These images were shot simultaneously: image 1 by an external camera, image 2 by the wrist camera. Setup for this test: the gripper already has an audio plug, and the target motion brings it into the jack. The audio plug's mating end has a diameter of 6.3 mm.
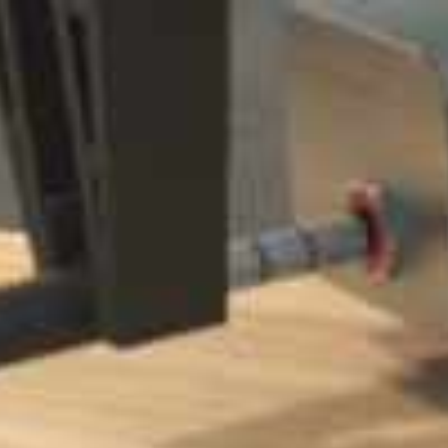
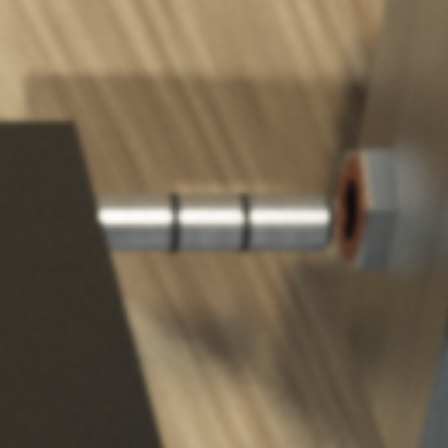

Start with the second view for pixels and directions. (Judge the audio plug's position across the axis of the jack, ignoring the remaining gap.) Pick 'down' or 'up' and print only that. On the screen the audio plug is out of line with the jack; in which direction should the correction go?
up
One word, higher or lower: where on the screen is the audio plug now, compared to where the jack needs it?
lower
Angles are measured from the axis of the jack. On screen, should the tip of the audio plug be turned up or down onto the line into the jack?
down
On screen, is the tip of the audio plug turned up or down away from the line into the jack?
up
